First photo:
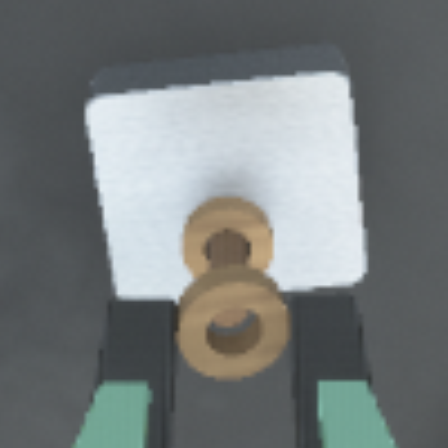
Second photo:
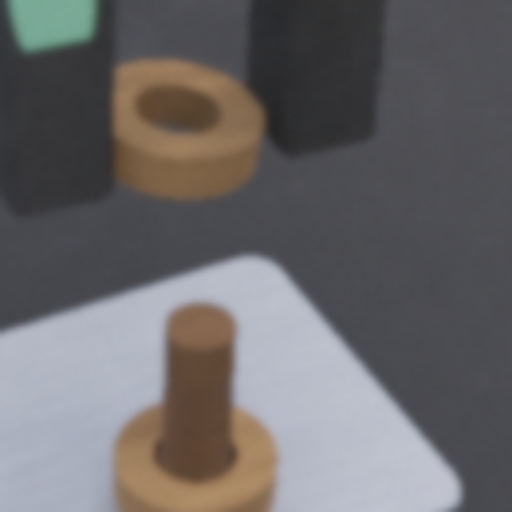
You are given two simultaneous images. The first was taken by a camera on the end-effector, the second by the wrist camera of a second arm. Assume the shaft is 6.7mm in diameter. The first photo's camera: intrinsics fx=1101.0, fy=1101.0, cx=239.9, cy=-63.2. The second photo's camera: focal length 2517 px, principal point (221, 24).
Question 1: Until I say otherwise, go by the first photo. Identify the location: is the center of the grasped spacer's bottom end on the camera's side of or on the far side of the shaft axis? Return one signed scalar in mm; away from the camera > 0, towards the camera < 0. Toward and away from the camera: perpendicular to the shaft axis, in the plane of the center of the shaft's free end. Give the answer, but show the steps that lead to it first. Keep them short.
The first photo: leading end at (229, 311), shaft at (228, 308)
The second photo: leading end at (170, 149), shaft at (201, 325)
Let g be the gap along the axis, d the offset away from the first photo's camera, and s the offset to the right in the first photo
s ≈ 0.3 mm
In the first photo it looks 0.3 mm out along the axis: 0.59 g + 0.8 d = 0.3
In the second photo it looks 15.8 mm out along the axis: 0.76 g - 0.6 d + 0.26 s = 15.8
Solving: g = 13.3 mm, d = -9.4 mm
So: -9.4
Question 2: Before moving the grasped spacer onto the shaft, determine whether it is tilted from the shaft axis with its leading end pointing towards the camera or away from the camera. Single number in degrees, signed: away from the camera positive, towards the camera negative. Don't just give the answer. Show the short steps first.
If it were straight, the grasped spacer would be seen about 37° from end-on
It's seen about 38° from end-on
Its rear end leans 38 - 37 = 1° away from the camera, so its leading end points towards the camera
So: -1
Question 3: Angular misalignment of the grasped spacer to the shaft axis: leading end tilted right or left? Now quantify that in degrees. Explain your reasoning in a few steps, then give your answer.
Leading end at (229, 311)
10 mm back along its center line: (240, 357)
If it were straight, that would be at (230, 357)
The difference has a component of 9.7 px right
At about 7.43 px/mm, that's 9.7 / 7.43 = 1.3 mm
Its rear end leans asin(1.3 / 10) = 7° that way, so its leading end points left
So: Left, 7 degrees
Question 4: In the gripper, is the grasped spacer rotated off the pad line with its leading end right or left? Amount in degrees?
Can't tell exactly from this view: probably between 30 degrees left and 3 degrees right. A closer look or another angle would help.
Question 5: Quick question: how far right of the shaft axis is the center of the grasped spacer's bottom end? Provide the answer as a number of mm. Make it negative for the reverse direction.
0.3
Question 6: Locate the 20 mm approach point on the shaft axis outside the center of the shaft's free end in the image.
(228, 398)
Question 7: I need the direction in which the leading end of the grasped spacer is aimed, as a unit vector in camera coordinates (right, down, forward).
[-0.14, -0.31, 0.94]
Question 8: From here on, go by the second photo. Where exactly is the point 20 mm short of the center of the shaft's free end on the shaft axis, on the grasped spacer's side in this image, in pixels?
(208, 150)
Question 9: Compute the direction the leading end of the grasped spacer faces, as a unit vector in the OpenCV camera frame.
[-0.16, 0.84, 0.52]
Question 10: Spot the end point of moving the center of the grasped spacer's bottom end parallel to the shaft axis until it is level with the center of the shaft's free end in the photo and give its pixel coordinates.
(166, 262)
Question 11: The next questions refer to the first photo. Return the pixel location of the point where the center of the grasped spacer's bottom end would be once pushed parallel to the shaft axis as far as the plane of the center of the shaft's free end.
(229, 257)
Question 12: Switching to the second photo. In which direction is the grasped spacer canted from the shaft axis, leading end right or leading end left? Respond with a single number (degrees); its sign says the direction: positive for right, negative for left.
-7
